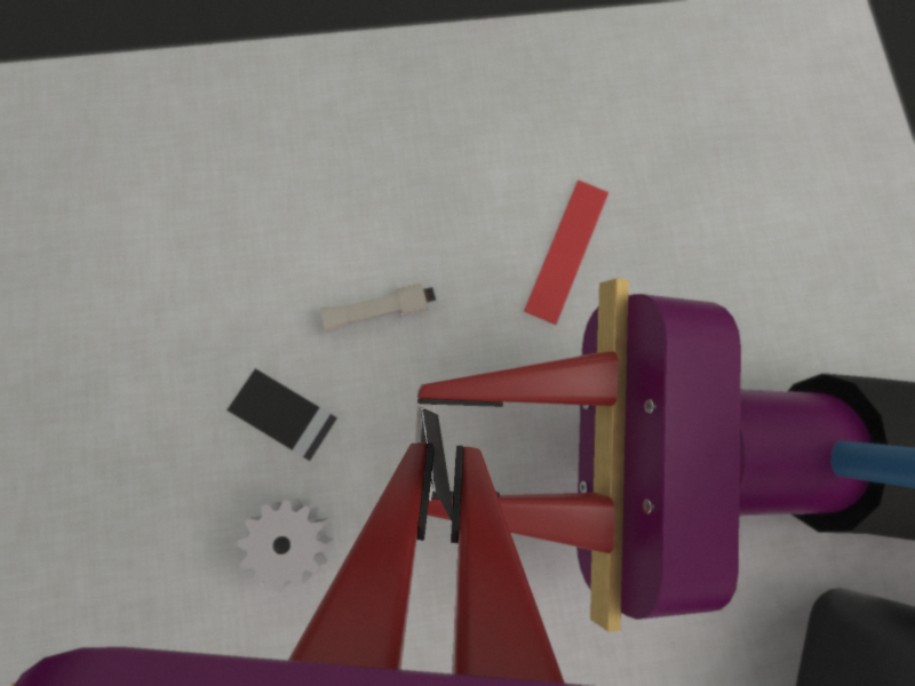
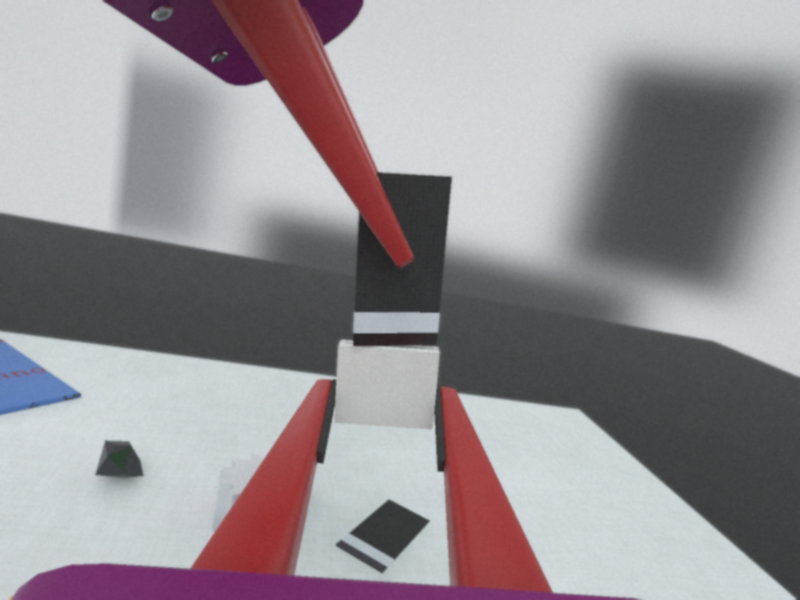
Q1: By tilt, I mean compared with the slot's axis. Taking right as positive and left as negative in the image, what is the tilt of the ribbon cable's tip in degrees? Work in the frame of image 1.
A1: -7°

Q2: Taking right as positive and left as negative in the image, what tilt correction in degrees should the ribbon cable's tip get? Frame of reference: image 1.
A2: 7°

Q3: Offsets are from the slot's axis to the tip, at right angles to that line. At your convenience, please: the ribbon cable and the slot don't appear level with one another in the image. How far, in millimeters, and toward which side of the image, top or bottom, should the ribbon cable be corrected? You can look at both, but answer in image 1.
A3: Toward the bottom, 2 mm

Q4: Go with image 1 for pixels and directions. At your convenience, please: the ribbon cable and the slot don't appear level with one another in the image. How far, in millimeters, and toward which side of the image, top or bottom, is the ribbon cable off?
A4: Toward the top, 2 mm

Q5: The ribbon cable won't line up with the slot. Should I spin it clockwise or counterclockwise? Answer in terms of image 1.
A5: Spin it 12° clockwise.

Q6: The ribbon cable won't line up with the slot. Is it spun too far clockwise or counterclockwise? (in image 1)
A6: It's spun 12° too far counterclockwise.

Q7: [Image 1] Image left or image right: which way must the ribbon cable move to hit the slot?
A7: Image left

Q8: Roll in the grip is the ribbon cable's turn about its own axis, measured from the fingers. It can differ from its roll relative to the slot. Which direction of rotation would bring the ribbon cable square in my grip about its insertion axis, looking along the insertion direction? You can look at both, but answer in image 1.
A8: Clockwise

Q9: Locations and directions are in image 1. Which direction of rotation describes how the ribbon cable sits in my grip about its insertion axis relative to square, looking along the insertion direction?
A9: Counterclockwise

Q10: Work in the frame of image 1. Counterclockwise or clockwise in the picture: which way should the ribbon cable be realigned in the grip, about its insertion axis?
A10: clockwise
